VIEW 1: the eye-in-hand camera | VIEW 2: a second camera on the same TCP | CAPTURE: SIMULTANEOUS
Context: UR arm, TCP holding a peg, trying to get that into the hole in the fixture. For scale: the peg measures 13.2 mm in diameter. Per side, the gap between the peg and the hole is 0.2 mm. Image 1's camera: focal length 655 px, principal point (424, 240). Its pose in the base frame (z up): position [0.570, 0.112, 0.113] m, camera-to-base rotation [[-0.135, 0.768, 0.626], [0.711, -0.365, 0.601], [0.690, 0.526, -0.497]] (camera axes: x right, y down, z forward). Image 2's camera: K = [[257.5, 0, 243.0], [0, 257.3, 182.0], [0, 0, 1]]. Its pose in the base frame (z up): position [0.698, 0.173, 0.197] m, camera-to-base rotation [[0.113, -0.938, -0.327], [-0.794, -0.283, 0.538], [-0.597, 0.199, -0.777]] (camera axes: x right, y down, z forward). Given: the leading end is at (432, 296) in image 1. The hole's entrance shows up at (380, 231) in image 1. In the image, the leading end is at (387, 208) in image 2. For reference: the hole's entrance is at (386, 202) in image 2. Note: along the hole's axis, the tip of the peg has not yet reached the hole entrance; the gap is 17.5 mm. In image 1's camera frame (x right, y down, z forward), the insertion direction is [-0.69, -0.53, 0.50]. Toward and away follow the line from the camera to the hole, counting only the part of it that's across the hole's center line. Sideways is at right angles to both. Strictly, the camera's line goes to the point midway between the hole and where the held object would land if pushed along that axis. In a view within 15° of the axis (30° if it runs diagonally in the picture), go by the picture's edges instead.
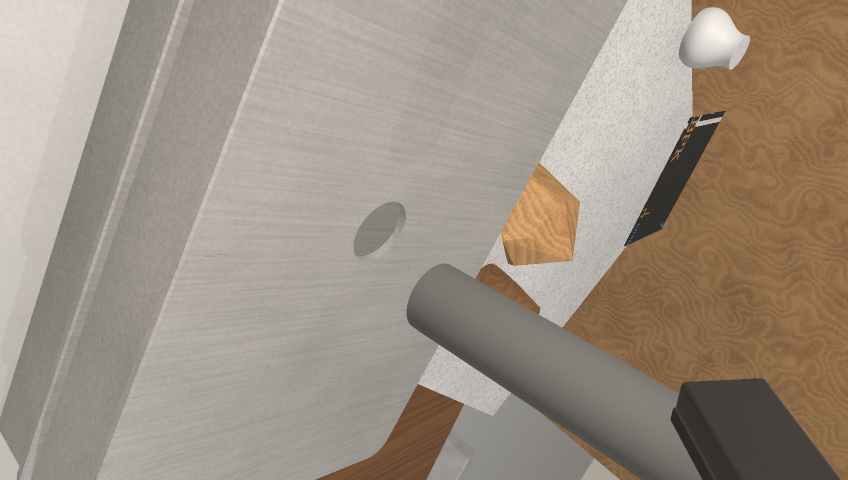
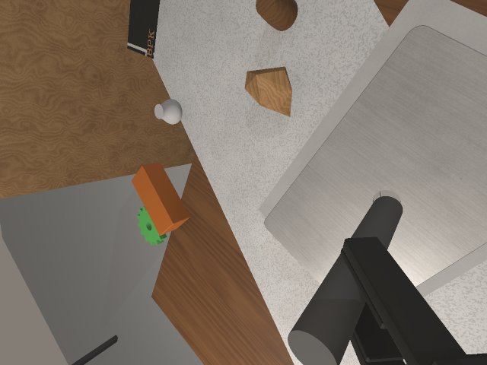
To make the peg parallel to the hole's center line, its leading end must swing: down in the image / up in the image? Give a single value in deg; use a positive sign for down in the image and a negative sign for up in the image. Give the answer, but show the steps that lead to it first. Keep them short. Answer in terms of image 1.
Leading end at (432, 296)
30 mm back along its center line: (570, 381)
If it were straight, that would be at (563, 403)
The difference has a component of 21.9 px up in the image
At about 6.35 px/mm, that's 21.9 / 6.35 = 3.4 mm
Its back end leans asin(3.4 / 30) = 7° that way, so its leading end points down in the image
Final answer: -7
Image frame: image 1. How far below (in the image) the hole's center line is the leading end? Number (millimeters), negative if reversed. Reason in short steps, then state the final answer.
Leading end at (432, 296), hole at (380, 231)
Gap along the axis ≈ 17.5 mm
Pushed straight in, it lands at (370, 245)
Its miss has a component of 17.0 px down in the image
Scale that way ≈ 5.11 px/mm
Offset = 17.0 / 5.11 = 3.3 mm
Final answer: 3.3
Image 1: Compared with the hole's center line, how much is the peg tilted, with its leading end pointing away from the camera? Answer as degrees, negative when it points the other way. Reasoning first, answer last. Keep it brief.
If it were straight, the peg would be seen about 64° from end-on
It's seen about 57° from end-on
Its back end leans 64 - 57 = 7° closer to the camera, so its leading end points farther from the camera
Final answer: 7
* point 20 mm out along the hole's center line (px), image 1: (453, 289)
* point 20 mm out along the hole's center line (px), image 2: (379, 212)
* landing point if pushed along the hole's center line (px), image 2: (392, 199)
